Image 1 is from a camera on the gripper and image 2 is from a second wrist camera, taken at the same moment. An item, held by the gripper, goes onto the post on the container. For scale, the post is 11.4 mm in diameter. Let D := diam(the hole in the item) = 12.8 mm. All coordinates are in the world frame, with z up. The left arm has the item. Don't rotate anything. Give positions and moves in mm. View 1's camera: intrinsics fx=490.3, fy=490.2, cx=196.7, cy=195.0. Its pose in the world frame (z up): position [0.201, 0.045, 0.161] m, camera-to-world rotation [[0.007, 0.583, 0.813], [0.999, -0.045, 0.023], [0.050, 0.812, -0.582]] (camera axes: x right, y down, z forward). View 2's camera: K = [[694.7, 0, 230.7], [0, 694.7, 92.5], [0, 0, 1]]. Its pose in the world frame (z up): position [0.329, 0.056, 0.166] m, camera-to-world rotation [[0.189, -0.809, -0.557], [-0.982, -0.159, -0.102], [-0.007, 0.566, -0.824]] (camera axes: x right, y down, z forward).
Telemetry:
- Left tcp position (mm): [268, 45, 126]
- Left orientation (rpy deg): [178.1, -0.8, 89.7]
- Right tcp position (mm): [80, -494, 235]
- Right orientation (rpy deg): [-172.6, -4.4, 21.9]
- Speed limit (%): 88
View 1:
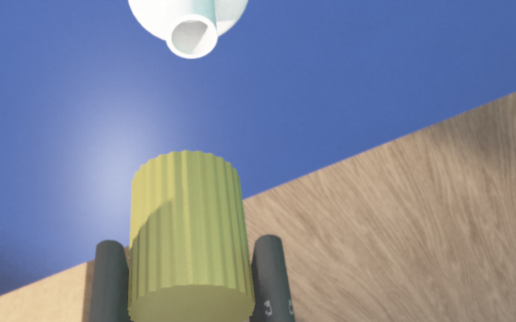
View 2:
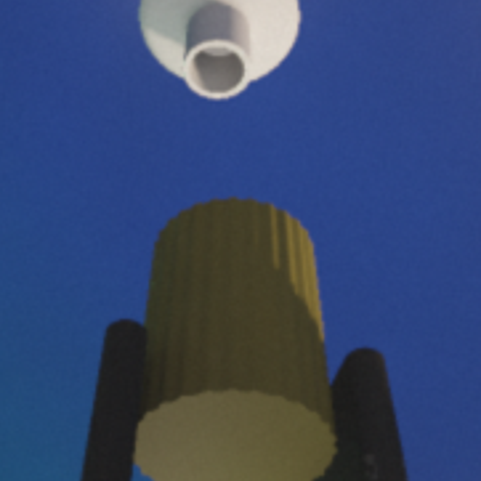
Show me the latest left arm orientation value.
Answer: [178.1, -0.8, 89.7]
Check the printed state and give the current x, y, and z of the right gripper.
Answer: [80, -494, 235]
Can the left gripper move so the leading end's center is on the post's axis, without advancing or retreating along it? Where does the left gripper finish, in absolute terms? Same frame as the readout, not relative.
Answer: [268, 48, 126]
